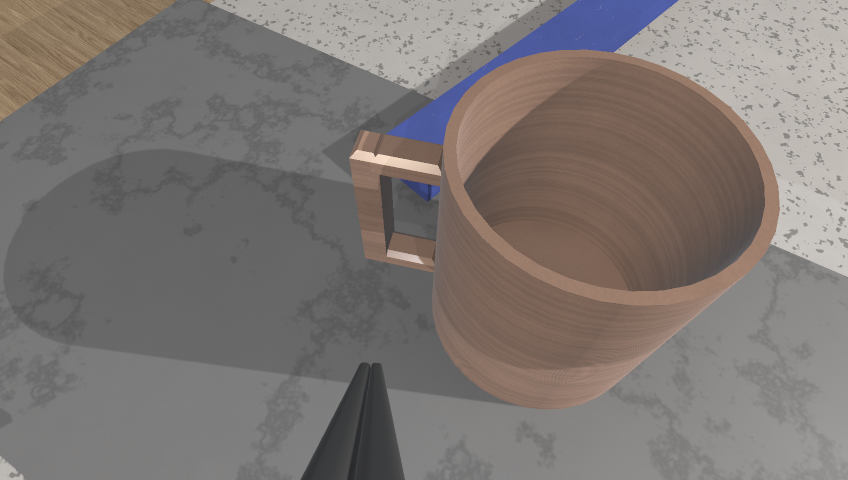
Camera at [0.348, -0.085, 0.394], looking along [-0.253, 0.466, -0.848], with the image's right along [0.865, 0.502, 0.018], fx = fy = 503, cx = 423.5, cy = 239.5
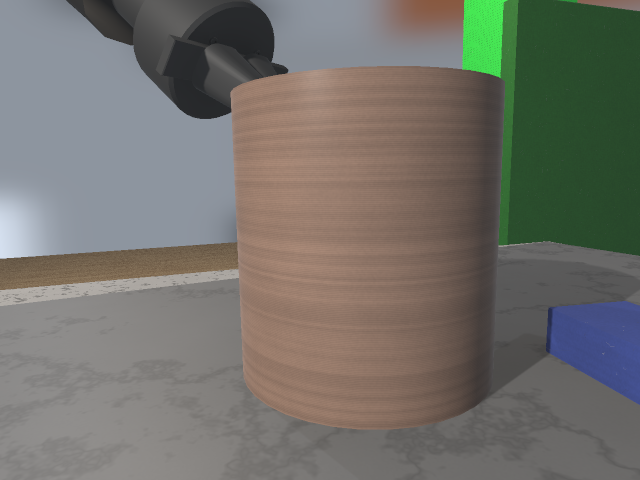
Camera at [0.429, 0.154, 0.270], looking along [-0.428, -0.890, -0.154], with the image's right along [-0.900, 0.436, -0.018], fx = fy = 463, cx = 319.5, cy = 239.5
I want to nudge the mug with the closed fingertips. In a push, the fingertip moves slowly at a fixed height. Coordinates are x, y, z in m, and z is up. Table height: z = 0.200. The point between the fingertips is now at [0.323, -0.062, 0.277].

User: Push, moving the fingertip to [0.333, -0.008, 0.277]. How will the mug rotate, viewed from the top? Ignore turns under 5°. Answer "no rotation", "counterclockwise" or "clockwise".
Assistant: no rotation
